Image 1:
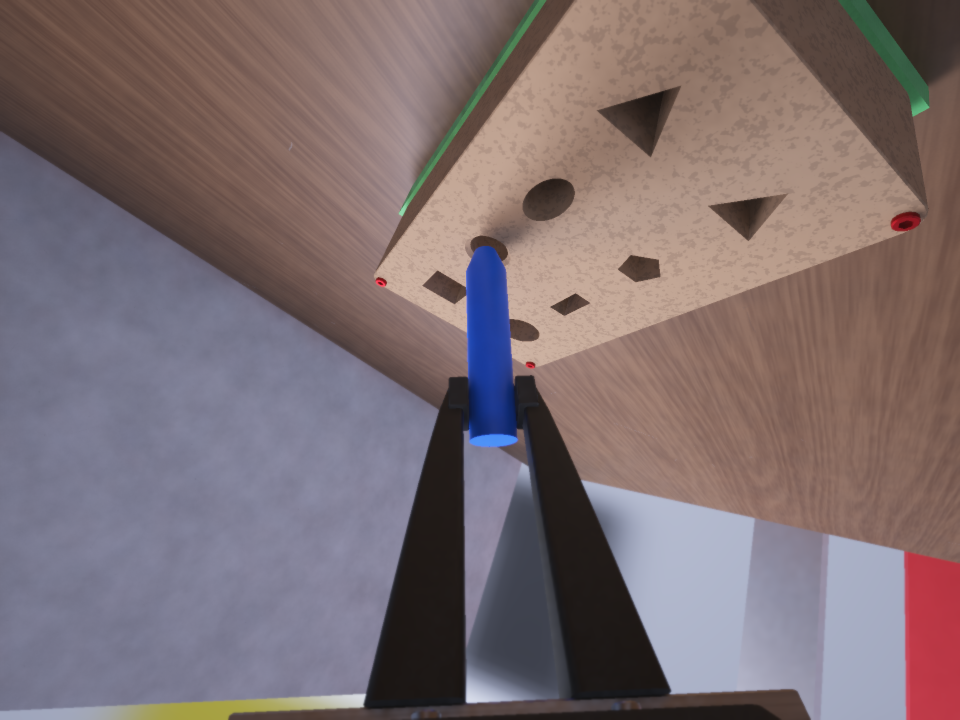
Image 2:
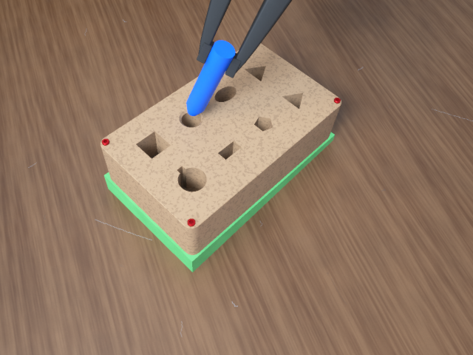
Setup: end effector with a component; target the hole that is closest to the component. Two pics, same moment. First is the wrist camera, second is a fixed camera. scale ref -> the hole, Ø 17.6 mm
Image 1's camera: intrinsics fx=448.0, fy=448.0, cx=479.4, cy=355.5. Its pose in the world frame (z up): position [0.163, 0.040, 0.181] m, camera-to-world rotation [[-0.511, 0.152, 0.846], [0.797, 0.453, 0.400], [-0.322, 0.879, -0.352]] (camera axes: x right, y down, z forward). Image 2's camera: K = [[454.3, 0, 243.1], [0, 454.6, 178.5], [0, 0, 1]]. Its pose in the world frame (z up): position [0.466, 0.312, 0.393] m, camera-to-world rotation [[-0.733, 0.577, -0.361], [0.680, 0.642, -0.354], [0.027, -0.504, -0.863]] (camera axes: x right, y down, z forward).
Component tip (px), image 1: [485, 252]
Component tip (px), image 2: [192, 111]
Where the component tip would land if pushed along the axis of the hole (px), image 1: [487, 246]
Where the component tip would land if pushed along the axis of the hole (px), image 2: [192, 114]
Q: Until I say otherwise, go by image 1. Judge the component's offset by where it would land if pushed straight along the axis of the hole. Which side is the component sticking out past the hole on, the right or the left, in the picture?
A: left
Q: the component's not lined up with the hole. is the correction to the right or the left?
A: to the right
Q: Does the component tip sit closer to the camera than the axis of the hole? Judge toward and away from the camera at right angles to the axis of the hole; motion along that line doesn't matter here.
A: Yes
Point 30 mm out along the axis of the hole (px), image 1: [467, 307]
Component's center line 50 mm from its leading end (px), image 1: [489, 357]
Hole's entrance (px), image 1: [487, 252]
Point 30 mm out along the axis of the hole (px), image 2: [190, 94]
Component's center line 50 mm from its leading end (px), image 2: [210, 76]
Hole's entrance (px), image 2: [191, 118]
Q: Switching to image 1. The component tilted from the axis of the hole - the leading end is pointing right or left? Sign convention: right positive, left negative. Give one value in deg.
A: -18
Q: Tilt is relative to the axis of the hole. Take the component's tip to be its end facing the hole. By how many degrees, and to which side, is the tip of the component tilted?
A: 18° to the left
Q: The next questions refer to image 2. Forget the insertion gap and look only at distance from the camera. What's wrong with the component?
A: Too far from the camera.
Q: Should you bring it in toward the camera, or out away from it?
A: In toward the camera
